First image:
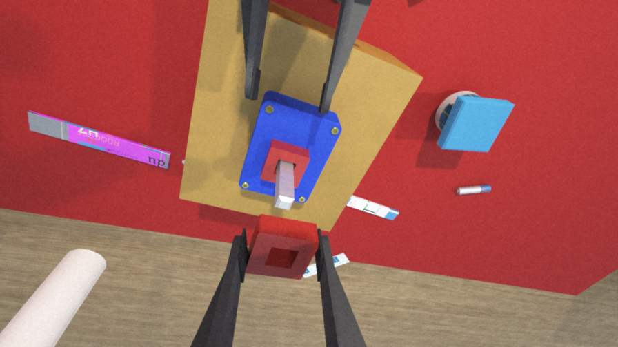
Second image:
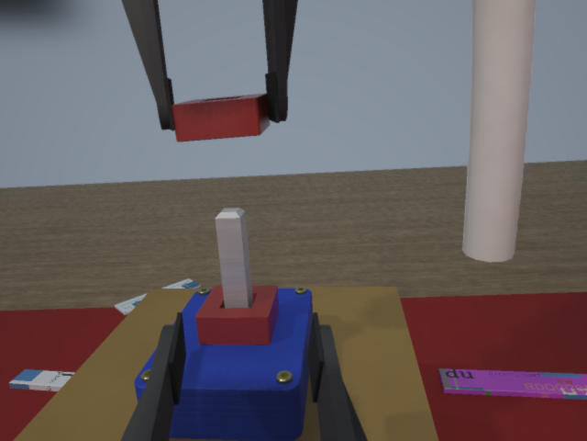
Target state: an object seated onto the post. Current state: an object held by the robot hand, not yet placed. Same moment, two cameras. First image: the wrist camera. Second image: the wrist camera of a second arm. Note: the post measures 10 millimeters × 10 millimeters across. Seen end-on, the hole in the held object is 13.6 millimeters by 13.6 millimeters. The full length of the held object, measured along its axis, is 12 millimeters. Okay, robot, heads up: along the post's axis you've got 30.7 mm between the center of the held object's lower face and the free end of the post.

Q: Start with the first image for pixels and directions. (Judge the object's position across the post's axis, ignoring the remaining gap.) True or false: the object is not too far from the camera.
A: True
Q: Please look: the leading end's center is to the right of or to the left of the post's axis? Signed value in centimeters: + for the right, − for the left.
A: -0.1
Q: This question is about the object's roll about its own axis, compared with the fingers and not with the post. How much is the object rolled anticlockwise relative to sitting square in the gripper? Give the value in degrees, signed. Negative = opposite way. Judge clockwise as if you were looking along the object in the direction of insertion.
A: -15
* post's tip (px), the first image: (284, 205)
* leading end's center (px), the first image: (281, 238)
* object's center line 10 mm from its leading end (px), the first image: (281, 254)
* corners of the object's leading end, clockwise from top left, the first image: (259, 213), (317, 223), (299, 260), (246, 253)
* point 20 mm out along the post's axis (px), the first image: (283, 229)
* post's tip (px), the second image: (230, 210)
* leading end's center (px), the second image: (226, 133)
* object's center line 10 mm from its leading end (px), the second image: (223, 105)
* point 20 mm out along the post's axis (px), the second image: (225, 160)
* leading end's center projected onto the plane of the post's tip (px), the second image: (234, 212)
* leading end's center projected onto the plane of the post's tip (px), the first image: (282, 200)
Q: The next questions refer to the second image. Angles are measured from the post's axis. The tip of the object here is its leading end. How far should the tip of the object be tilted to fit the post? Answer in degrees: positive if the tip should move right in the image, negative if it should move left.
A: -2°
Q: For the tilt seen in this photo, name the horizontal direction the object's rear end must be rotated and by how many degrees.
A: Right, 2°
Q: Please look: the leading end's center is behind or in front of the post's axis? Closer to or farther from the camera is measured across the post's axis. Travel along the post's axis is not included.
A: in front
